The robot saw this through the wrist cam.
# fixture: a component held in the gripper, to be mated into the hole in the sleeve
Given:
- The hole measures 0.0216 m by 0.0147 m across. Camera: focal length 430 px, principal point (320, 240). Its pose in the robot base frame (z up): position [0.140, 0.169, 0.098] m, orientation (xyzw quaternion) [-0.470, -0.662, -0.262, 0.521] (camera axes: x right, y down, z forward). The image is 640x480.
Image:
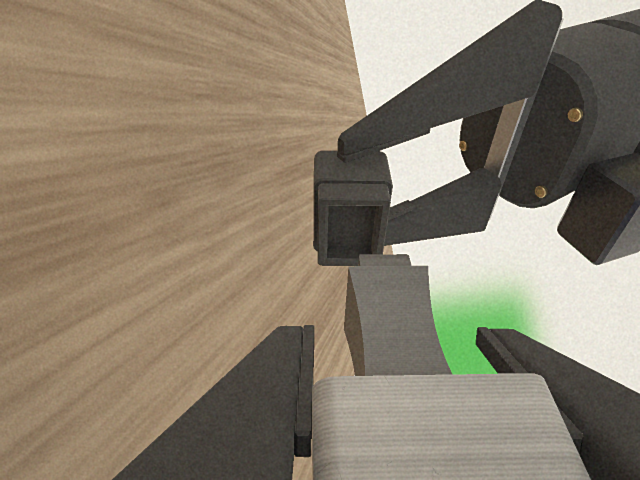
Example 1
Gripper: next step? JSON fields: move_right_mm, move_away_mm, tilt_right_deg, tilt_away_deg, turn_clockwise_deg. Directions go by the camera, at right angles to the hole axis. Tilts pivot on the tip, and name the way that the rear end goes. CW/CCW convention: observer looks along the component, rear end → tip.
{"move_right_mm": -6.4, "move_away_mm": 5.0, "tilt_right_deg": -2, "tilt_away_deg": 1, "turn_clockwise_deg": 0}
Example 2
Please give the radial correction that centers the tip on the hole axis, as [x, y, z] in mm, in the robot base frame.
[2.1, 3.2, -7.2]
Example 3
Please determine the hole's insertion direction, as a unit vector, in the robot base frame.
[-0.93, 0.33, -0.13]
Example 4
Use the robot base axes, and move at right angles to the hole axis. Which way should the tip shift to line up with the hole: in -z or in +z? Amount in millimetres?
7.2 mm -z
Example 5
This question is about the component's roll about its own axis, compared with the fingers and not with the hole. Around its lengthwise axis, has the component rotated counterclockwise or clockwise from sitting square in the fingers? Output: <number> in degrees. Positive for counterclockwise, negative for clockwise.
0
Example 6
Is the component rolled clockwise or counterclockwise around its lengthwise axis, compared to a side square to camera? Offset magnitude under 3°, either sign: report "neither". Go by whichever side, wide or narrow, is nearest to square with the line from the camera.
clockwise
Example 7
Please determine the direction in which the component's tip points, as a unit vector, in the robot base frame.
[-0.92, 0.35, -0.17]
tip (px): (379, 280)
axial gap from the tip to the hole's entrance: 23.4 mm
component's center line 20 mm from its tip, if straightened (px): (388, 347)
